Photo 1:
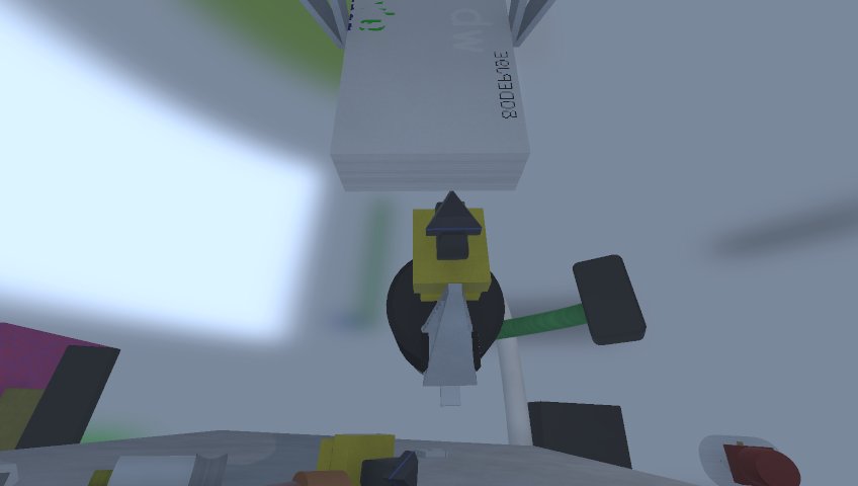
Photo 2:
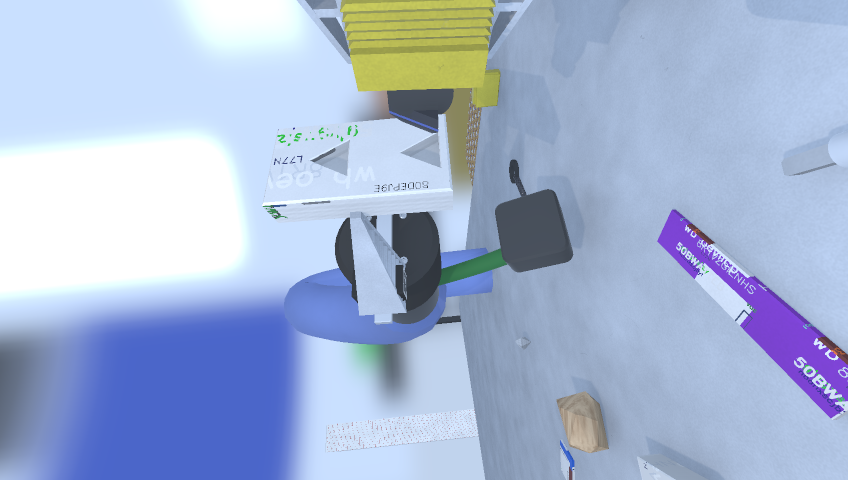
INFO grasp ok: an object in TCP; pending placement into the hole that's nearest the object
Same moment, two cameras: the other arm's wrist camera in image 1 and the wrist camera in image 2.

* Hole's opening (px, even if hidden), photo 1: (429, 162)
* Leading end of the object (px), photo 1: (453, 207)
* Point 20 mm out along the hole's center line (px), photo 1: (429, 200)
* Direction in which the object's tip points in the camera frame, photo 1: [0.00, -0.47, -0.88]
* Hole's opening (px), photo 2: (426, 149)
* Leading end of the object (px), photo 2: (421, 120)
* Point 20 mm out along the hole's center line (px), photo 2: (422, 115)
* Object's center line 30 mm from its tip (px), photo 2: (418, 40)
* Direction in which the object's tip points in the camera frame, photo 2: [0.02, 0.45, 0.90]
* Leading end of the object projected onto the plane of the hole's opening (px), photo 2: (426, 164)
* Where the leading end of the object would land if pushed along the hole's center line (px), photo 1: (459, 161)
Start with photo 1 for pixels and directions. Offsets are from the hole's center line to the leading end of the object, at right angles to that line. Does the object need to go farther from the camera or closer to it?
Closer to the camera, by 0.9 mm.
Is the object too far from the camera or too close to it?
Too far from the camera, by 0.9 mm.
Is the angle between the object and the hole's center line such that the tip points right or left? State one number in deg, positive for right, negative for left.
-0.3
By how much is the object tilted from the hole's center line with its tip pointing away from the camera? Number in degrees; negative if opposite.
3.5
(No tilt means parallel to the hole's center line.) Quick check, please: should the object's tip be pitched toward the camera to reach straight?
Yes
